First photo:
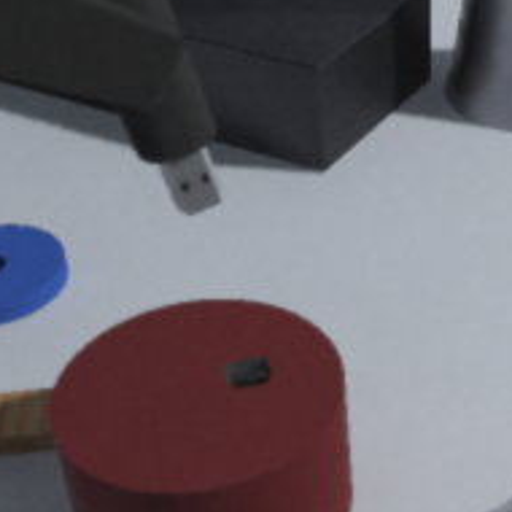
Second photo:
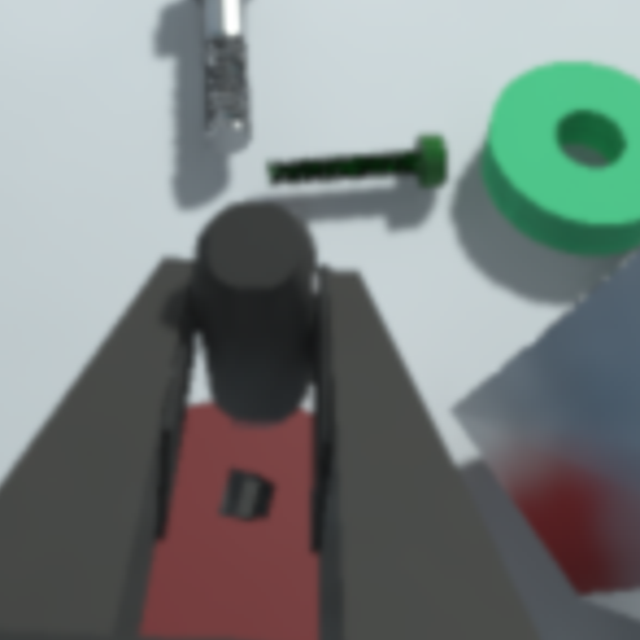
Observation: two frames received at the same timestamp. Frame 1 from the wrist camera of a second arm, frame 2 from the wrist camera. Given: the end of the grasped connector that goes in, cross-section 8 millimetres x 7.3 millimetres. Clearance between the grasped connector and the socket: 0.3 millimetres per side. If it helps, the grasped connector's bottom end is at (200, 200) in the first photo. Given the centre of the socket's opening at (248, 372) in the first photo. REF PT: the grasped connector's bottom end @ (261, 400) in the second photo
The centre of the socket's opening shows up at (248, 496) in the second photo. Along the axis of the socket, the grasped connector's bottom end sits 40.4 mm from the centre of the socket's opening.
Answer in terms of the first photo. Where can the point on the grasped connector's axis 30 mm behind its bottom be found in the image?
(136, 42)
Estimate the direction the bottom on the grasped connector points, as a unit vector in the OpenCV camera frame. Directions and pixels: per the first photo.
[0.17, 0.76, 0.62]
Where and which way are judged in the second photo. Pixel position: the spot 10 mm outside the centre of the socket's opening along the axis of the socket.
(250, 469)
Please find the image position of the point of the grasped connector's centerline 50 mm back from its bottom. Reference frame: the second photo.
(253, 248)
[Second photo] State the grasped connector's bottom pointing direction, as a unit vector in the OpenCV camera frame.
[0.10, 0.50, 0.86]
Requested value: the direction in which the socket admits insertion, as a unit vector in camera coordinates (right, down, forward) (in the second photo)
[0.04, 0.66, 0.75]
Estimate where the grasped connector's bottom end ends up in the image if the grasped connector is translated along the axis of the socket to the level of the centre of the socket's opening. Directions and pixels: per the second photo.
(251, 522)
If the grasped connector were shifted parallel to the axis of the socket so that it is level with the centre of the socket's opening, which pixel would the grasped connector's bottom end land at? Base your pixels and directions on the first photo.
(227, 382)
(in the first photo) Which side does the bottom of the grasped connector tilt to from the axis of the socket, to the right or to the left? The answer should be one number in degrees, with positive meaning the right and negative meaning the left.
12
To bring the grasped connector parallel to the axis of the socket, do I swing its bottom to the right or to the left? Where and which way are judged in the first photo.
left
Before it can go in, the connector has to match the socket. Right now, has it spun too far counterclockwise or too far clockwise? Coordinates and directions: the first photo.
counterclockwise
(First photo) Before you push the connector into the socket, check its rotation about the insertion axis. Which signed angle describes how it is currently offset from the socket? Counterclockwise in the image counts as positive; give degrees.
+9°
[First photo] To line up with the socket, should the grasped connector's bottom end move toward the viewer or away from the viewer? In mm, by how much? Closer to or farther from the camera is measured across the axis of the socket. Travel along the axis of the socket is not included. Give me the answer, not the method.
away, 1.8 mm
